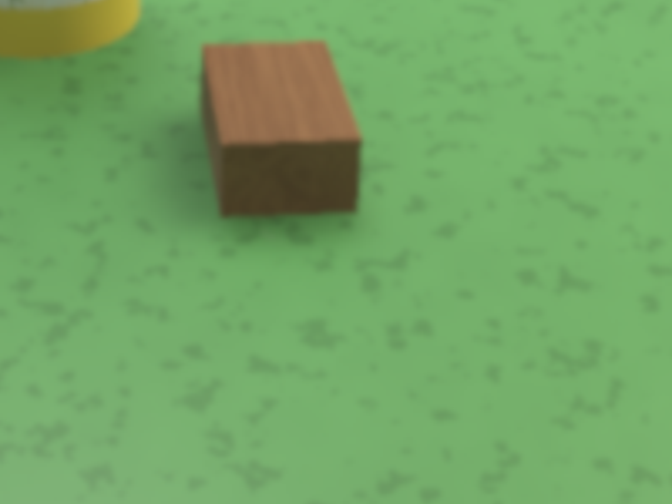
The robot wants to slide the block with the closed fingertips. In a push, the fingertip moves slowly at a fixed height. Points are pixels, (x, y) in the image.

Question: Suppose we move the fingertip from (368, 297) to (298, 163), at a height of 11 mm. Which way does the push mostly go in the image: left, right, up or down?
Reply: up

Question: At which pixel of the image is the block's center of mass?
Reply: (275, 124)

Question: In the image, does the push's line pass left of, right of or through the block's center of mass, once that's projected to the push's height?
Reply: Through it

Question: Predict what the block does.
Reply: It slides along with almost no turn.
